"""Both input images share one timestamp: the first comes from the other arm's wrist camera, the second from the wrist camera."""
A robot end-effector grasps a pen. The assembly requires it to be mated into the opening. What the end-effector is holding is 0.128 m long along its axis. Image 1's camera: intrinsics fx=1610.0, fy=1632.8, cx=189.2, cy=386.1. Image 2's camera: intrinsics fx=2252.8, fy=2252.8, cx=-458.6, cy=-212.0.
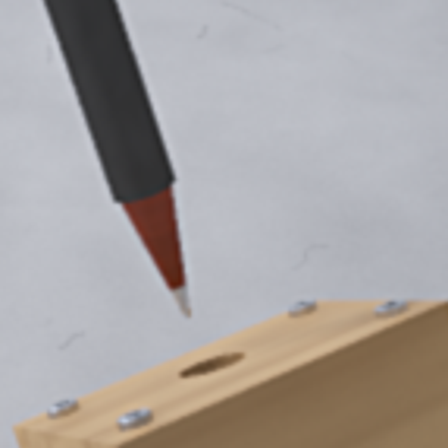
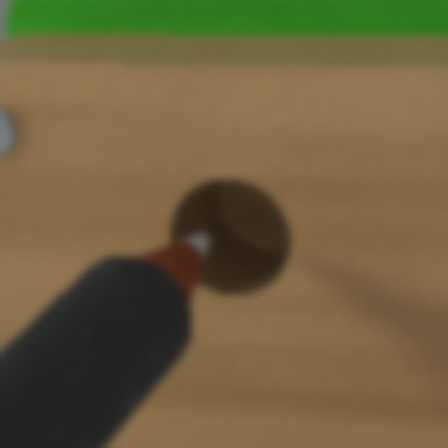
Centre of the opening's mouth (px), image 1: [212, 365]
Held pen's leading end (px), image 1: [188, 317]
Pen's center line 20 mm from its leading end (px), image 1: [139, 173]
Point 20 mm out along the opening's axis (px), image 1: [167, 216]
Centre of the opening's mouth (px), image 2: [230, 237]
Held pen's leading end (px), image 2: [202, 240]
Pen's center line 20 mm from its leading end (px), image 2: [122, 324]
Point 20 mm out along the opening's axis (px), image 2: [183, 280]
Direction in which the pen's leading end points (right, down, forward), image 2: [0.52, -0.12, 0.85]
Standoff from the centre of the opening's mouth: 7 mm
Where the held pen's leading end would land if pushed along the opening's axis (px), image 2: [217, 226]
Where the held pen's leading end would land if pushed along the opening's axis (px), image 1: [203, 367]
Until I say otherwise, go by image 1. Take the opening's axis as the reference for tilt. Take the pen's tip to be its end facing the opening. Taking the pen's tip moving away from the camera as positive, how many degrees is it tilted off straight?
10°
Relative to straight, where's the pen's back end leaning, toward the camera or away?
It's leaning toward the camera.
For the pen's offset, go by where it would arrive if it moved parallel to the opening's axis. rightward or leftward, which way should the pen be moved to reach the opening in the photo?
rightward
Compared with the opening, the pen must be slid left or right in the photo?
Right
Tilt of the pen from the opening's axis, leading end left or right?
Right
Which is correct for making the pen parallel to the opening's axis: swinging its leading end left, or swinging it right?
Left
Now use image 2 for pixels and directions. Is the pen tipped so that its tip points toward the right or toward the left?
Its tip points toward the right.
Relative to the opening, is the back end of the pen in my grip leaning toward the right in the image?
No
